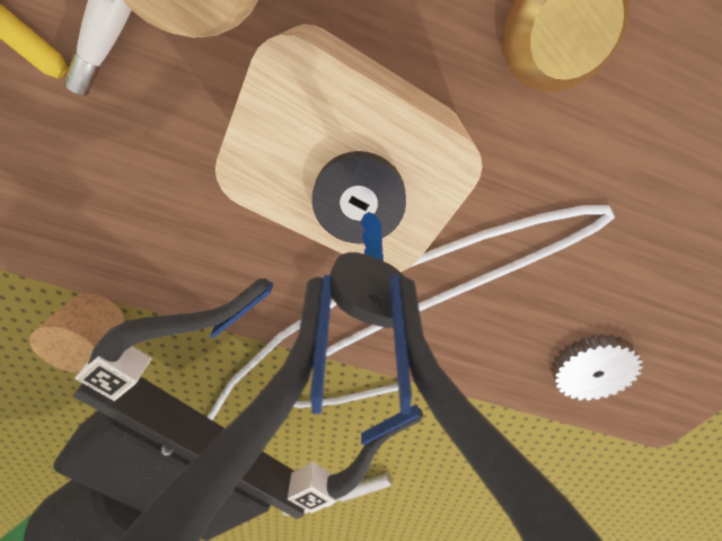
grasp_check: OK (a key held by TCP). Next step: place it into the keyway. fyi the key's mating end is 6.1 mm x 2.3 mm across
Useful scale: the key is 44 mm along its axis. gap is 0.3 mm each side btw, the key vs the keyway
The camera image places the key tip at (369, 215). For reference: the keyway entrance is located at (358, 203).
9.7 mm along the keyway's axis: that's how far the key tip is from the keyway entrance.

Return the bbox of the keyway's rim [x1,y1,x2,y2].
[347, 195, 370, 211]
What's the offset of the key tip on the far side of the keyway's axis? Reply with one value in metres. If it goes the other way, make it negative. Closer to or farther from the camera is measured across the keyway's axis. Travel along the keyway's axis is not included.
-0.0009
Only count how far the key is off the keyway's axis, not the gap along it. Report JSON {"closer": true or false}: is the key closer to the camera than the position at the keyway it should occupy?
{"closer": true}
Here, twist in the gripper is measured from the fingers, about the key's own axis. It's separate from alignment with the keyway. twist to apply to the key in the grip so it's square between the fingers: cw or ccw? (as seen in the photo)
ccw
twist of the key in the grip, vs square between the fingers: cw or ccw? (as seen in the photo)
cw
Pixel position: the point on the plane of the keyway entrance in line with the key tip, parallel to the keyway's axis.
(370, 201)
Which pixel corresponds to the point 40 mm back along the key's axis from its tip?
(372, 307)
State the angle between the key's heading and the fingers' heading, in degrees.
0°
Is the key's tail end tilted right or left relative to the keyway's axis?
right
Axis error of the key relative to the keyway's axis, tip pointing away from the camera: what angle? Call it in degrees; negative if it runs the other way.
-3
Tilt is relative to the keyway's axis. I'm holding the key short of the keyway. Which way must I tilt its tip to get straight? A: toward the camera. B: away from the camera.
B
